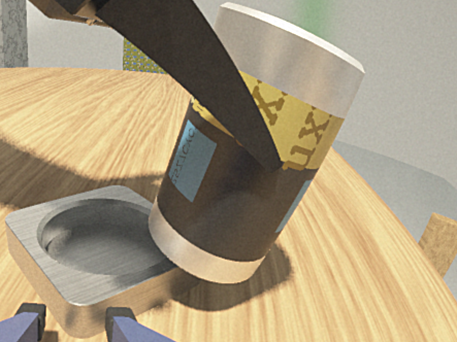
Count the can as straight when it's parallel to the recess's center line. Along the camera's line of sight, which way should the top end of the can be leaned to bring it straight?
Away from the camera
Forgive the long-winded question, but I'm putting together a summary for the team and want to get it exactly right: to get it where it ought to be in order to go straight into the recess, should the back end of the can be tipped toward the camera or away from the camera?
Away
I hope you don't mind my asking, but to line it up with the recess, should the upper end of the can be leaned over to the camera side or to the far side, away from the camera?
Far side
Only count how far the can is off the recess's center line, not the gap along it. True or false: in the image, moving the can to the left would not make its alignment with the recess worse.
True
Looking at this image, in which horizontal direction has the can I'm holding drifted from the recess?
To the right.
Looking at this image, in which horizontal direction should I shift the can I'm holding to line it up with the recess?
To the left.
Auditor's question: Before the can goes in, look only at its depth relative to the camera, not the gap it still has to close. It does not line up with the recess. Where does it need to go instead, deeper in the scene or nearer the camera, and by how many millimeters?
Deeper in the scene, 3.7 mm
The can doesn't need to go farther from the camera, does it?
Yes, it does.
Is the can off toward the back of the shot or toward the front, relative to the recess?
Toward the front
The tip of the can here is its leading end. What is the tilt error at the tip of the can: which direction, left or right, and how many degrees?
Left, 11°
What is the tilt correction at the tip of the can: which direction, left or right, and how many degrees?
Right, 11°
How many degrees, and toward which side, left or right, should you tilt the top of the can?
11 degrees, left
